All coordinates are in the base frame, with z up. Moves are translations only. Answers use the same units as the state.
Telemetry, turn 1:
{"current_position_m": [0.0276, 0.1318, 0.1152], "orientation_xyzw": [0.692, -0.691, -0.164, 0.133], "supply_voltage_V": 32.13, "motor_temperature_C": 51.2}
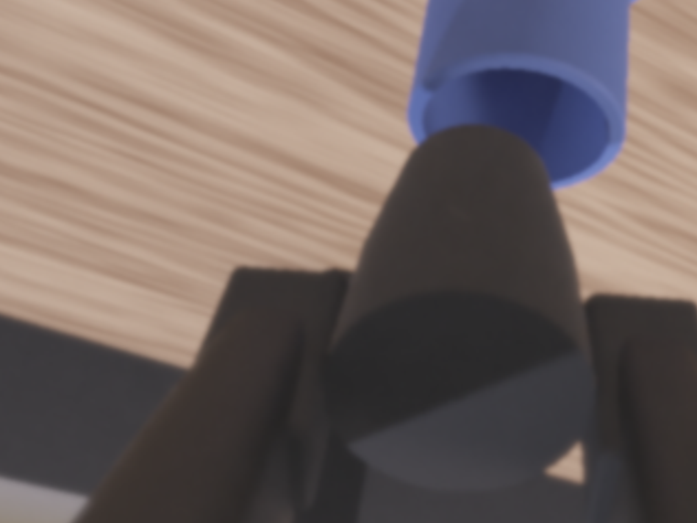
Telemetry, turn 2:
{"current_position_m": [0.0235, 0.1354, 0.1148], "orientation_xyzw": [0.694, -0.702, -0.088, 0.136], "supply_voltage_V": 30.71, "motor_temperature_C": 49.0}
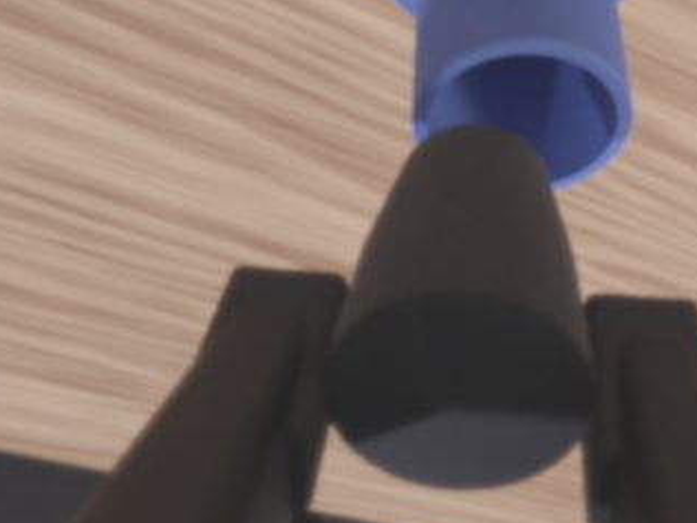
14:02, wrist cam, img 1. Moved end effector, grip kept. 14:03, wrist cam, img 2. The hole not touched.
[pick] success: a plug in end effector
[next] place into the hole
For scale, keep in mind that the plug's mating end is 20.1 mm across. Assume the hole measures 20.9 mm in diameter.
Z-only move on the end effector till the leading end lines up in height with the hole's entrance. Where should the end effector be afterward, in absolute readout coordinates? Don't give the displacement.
[0.0235, 0.1354, 0.1063]
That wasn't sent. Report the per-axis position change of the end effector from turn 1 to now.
[-0.0041, 0.0036, -0.0004]
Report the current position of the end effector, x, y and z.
[0.0235, 0.1354, 0.1148]
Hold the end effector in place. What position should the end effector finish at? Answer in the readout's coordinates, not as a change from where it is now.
[0.0235, 0.1354, 0.1148]
